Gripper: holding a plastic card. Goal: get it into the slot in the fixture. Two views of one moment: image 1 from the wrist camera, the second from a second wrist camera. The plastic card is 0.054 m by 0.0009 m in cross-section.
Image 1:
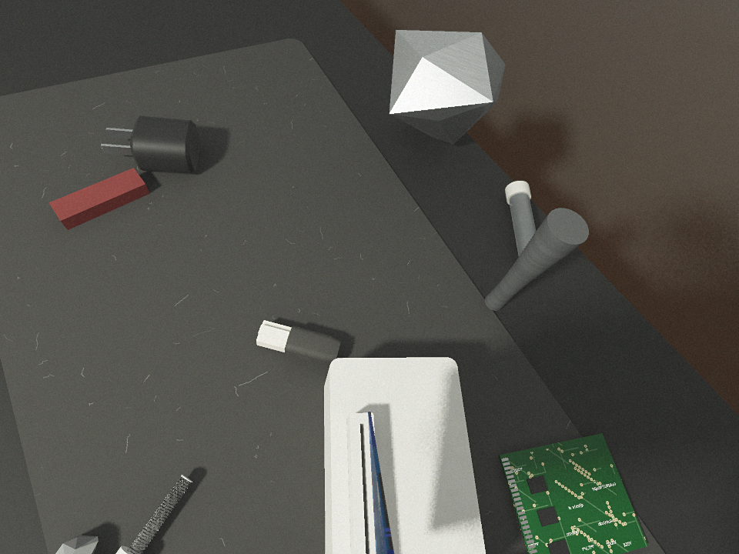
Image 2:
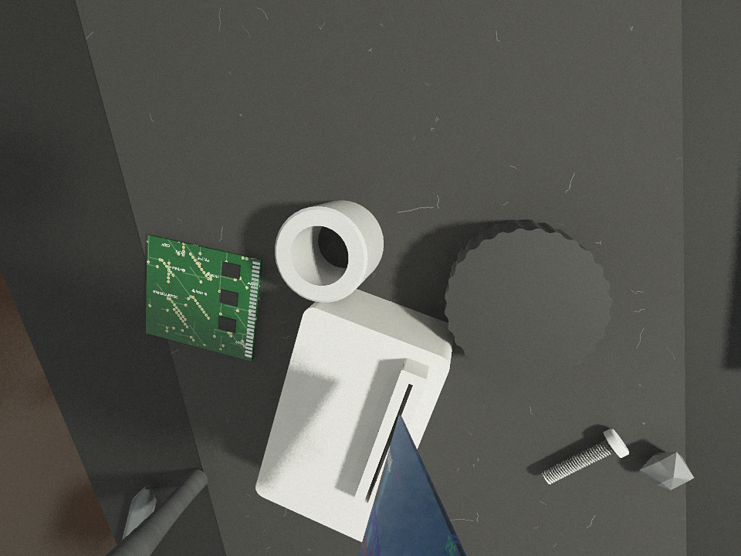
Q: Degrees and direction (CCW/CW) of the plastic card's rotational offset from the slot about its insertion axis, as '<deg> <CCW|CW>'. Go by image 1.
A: 2 CCW
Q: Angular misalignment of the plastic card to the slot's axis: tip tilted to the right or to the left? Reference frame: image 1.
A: right
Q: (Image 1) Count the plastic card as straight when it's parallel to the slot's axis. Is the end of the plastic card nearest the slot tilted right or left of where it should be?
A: right
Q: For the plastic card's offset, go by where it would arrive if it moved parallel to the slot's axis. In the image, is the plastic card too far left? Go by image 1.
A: Yes
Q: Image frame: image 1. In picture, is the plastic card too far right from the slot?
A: No
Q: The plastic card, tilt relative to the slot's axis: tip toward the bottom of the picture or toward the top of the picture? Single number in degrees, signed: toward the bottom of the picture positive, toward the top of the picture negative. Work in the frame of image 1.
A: -23
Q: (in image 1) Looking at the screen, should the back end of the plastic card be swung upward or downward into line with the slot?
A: upward
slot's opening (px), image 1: x=365, y=500
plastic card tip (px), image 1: x=374, y=500
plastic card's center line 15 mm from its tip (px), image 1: x=376, y=522
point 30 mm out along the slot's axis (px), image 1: x=380, y=498
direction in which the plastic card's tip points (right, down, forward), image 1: [-0.03, 0.08, 1.00]
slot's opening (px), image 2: x=387, y=446
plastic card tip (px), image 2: x=375, y=500
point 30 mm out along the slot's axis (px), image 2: x=368, y=505
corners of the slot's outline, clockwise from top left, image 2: x=408, y=385, x=412, y=387, x=368, y=501, x=364, y=500
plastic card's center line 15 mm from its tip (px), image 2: x=377, y=523
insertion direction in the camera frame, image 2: [0.22, -0.24, 0.94]
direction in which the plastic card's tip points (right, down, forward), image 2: [-0.03, 0.08, 1.00]
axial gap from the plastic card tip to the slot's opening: 27.5 mm
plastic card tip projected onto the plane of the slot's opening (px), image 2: x=391, y=447
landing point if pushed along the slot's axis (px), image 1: x=361, y=501
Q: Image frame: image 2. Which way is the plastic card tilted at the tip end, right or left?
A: Left
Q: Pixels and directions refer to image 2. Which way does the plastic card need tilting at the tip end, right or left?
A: Right
